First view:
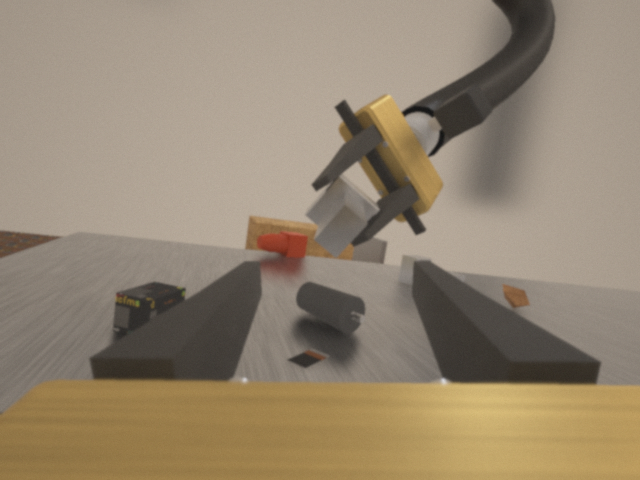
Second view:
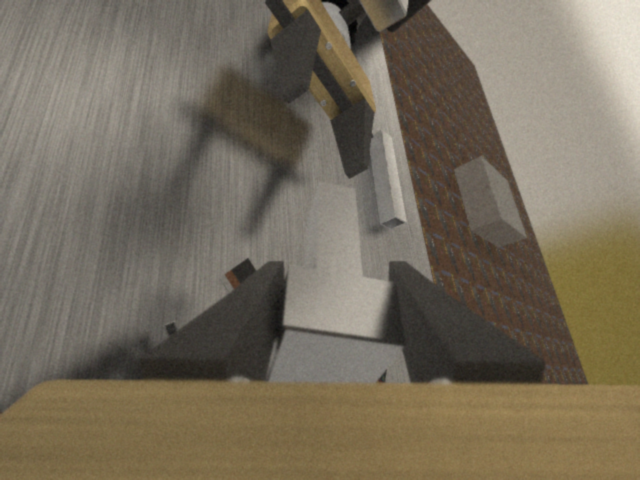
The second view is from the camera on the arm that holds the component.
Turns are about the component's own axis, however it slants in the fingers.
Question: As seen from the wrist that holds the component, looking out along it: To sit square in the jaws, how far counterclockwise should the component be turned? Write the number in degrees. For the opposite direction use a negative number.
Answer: +15
